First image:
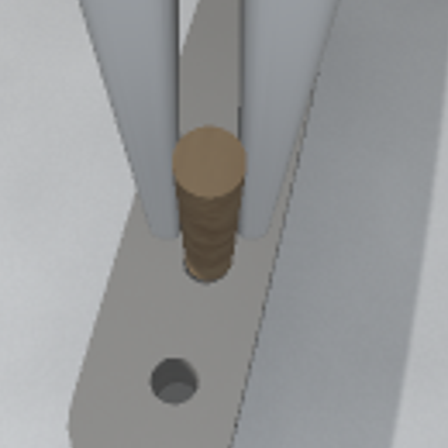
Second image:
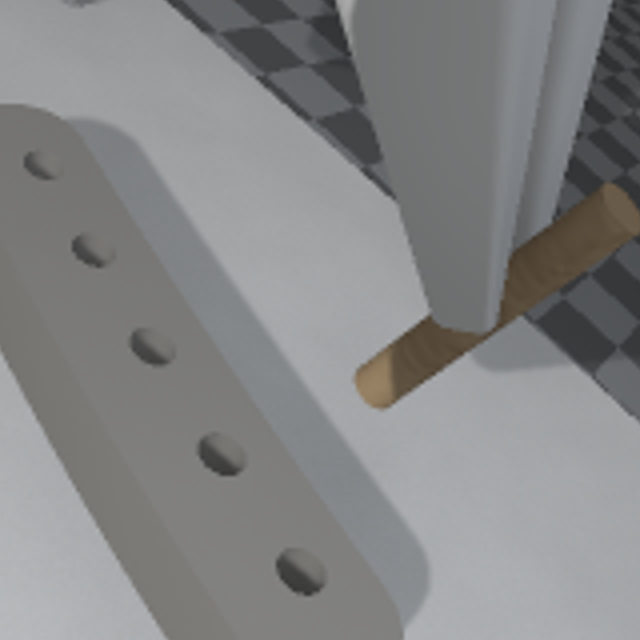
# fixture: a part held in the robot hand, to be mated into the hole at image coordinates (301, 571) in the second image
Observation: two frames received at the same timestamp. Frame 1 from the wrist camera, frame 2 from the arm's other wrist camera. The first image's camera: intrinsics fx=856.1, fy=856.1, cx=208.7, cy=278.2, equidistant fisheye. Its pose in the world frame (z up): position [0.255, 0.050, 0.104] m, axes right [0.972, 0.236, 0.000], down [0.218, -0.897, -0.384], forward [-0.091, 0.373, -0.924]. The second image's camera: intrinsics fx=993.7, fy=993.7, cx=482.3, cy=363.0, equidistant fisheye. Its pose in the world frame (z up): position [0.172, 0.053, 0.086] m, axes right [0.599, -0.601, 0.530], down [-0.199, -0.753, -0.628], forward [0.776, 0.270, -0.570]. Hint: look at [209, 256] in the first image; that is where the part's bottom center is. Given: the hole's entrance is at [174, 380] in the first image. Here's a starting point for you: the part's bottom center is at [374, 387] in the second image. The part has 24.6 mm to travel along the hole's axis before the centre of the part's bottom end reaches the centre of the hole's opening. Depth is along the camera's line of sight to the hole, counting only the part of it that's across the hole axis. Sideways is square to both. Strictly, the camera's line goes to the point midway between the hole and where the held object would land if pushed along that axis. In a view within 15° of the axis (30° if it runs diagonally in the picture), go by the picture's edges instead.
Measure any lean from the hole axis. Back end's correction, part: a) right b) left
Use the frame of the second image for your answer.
b

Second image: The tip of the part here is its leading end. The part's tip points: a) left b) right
a

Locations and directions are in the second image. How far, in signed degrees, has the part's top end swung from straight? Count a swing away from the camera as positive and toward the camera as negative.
-2°

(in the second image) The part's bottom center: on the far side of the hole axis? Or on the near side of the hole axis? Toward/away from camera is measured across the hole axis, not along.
Far side

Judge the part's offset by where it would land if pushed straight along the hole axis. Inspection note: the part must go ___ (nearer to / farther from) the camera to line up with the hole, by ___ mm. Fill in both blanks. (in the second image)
Nearer to, 5.6 mm

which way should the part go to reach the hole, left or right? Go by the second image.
right

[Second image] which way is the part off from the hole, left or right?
left

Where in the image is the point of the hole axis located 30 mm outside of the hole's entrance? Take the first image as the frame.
[163, 299]

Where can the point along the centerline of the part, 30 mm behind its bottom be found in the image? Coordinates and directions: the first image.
[209, 180]

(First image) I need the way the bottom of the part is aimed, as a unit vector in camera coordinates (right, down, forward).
[0.00, 0.17, 0.99]

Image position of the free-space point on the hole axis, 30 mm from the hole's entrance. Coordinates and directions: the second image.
[427, 421]

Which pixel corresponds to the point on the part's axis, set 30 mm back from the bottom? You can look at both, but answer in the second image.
[583, 236]

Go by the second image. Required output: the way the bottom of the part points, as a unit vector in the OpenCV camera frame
[-0.68, 0.46, 0.57]

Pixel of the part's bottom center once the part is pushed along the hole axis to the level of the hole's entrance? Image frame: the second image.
[281, 510]

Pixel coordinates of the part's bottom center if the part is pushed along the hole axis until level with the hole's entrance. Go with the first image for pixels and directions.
[209, 330]

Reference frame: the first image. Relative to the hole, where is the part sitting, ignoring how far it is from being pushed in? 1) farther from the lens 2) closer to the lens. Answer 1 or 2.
1

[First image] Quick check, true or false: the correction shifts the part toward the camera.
True
